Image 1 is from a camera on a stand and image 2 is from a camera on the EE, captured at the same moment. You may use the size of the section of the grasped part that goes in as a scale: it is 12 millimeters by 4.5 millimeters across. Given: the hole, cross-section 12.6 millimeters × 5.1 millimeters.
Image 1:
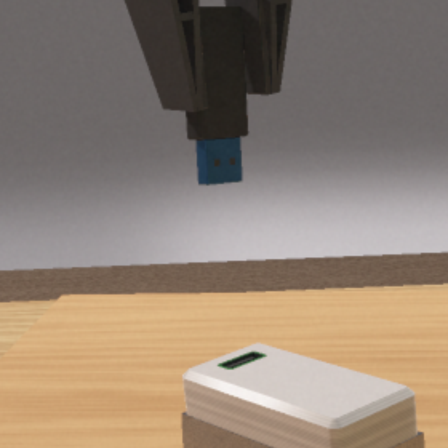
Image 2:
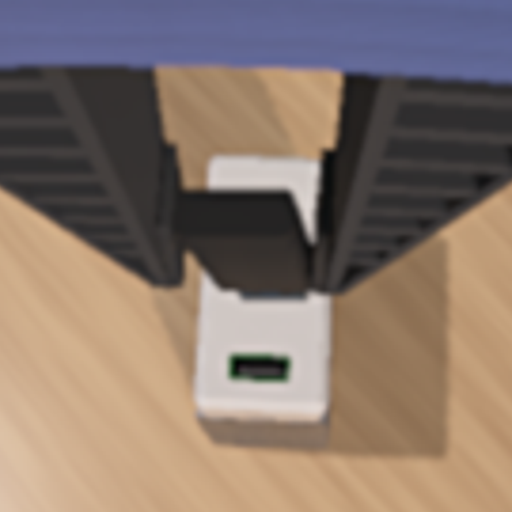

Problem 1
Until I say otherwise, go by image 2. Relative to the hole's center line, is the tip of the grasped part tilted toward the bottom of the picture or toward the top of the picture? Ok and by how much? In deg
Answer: up, 4 deg

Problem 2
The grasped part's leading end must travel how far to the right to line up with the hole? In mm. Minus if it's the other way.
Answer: -3

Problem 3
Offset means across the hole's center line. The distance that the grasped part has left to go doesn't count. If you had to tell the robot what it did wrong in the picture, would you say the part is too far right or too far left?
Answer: I'd say it's too far right.
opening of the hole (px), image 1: (242, 360)
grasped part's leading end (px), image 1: (220, 183)
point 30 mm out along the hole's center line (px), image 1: (231, 257)
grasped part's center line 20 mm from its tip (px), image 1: (216, 107)
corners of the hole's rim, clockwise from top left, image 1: (219, 365), (253, 352), (265, 355), (230, 368)
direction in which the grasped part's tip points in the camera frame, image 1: [0.05, 0.99, 0.14]
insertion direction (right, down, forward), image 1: [0.11, 0.95, 0.28]
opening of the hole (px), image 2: (259, 367)
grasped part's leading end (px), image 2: (274, 289)
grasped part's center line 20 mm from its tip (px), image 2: (259, 260)
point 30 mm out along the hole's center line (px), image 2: (258, 333)
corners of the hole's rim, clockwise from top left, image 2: (232, 355), (287, 357), (286, 380), (230, 377)
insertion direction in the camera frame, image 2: [0.07, 0.25, 0.97]
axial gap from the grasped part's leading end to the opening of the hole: 52 mm
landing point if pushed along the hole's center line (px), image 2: (272, 358)
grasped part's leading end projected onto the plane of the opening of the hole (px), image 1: (239, 365)
